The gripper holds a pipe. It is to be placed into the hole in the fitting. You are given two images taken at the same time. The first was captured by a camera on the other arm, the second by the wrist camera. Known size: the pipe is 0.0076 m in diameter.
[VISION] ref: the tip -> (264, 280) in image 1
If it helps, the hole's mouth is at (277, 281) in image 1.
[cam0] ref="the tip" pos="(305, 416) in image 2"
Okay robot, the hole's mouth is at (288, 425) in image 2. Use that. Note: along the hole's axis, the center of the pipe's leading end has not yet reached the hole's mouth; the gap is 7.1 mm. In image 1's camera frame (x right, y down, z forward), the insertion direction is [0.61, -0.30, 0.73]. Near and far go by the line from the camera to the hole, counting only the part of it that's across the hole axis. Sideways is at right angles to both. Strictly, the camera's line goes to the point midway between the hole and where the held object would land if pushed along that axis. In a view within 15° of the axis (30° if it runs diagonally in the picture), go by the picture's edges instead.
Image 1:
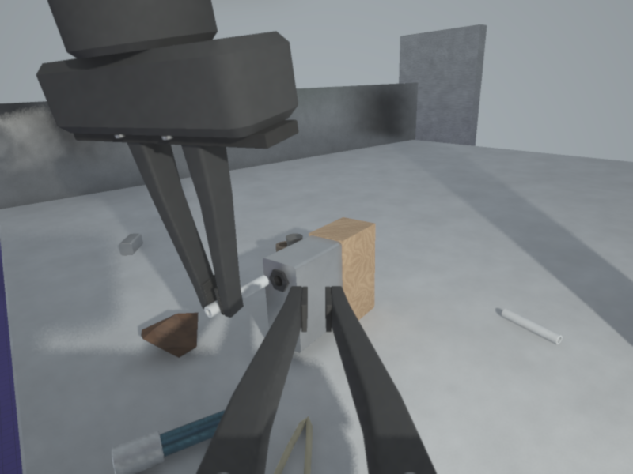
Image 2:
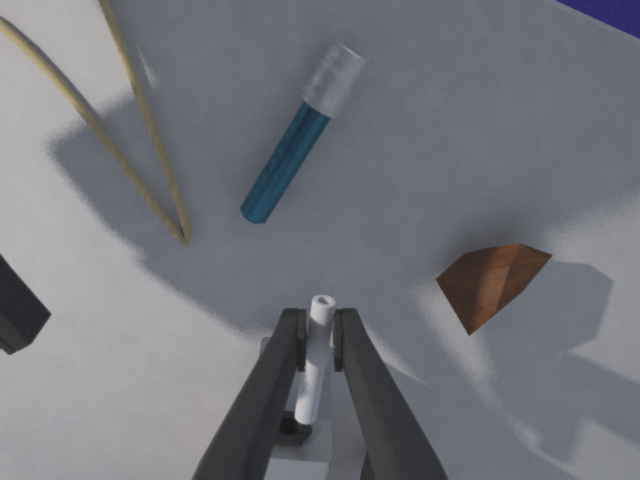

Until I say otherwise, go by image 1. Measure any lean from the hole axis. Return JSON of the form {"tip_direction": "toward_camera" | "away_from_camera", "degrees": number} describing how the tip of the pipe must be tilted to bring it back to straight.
{"tip_direction": "away_from_camera", "degrees": 2}
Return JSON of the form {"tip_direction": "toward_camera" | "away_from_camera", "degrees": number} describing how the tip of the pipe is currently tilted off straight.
{"tip_direction": "toward_camera", "degrees": 2}
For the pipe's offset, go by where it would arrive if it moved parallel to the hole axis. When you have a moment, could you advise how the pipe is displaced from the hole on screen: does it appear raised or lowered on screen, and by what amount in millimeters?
Raised, 4.8 mm
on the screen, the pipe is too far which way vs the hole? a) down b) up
b
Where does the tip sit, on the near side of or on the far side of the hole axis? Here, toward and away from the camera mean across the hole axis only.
far side
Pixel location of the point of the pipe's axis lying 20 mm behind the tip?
(242, 292)
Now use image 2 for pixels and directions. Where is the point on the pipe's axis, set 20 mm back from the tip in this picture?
(313, 370)
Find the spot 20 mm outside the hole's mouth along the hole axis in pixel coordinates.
(294, 382)
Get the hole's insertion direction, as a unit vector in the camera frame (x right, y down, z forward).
[-0.12, 0.89, 0.44]
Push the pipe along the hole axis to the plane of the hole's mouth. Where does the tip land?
(303, 431)
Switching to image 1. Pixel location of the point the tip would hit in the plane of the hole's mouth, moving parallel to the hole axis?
(272, 276)
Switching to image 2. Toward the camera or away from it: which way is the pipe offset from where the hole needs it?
Toward
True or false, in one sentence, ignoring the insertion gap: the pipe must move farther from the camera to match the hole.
True, it must move farther from the camera.
